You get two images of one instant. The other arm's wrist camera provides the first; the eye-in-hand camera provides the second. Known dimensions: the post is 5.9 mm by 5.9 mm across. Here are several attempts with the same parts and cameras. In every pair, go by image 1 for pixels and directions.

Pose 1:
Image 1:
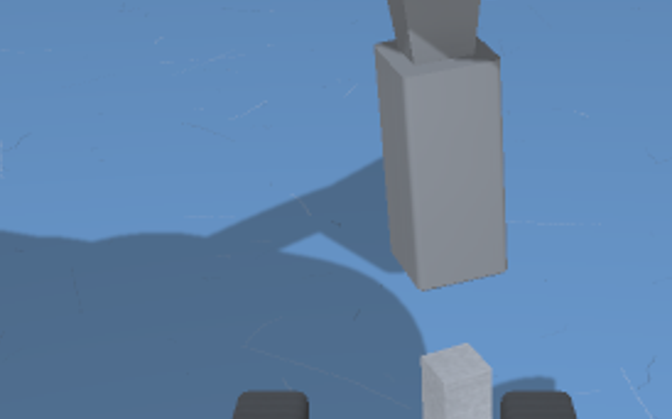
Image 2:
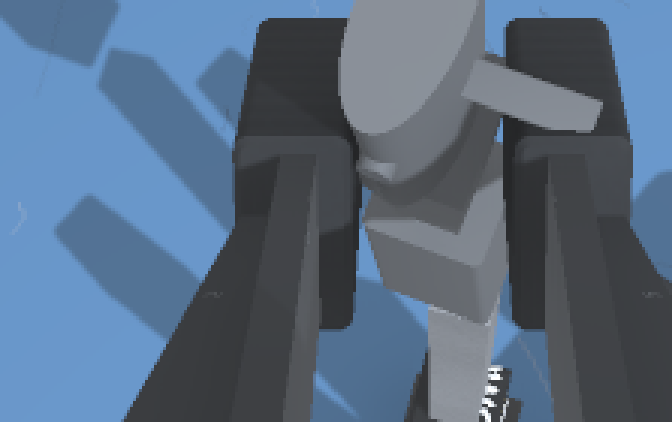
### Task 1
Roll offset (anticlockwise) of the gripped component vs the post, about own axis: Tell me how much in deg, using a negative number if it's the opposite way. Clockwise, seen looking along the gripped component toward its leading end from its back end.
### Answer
-7
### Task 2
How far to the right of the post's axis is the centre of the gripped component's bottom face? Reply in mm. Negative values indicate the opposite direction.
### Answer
-0.6
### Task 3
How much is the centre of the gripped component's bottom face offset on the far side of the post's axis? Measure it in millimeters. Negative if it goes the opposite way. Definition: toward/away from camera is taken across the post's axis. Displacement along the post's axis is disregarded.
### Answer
+1.2

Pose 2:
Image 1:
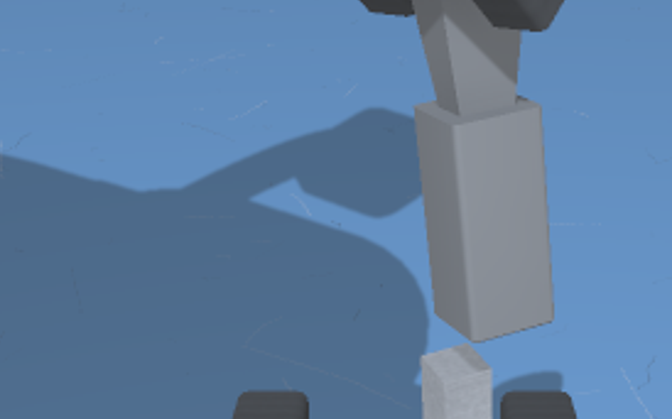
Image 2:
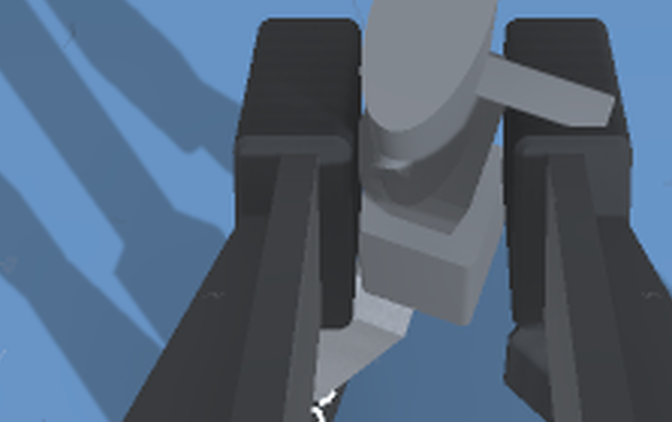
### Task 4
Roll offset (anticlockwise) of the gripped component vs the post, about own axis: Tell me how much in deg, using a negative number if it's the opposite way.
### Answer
0
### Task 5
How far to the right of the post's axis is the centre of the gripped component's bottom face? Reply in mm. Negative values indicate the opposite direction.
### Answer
+4.2
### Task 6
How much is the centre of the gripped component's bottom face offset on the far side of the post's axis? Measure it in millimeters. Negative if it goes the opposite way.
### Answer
-0.5

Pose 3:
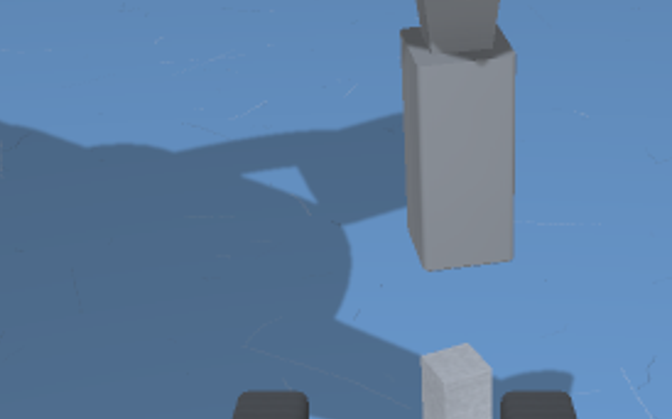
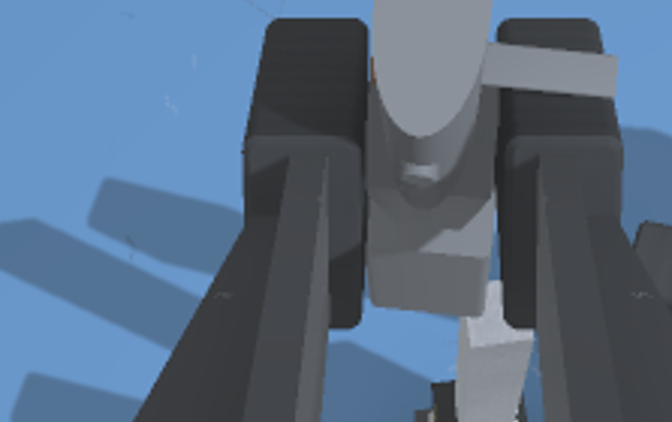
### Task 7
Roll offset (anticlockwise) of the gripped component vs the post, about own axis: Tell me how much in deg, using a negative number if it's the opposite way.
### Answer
-15
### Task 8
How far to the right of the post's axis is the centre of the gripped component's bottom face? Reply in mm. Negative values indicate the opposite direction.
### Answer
+0.6
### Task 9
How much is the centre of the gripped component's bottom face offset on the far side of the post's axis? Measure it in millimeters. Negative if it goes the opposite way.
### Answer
+6.5

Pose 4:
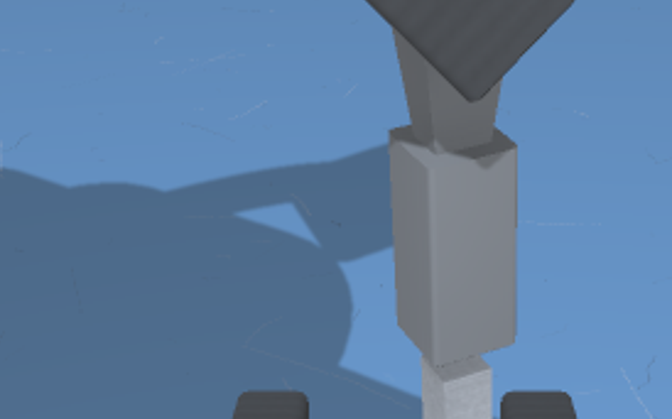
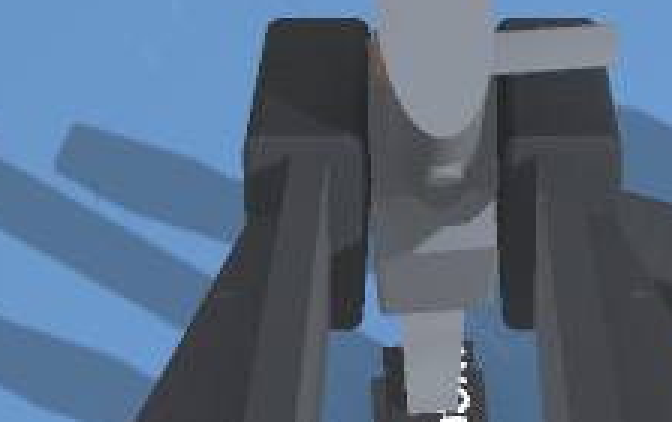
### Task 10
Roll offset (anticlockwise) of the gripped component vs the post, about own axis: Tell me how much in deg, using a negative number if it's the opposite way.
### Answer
0
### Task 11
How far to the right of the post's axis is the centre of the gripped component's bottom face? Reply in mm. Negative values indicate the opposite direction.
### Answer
0.0
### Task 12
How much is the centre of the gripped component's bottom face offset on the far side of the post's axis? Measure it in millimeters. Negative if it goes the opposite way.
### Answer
-0.1
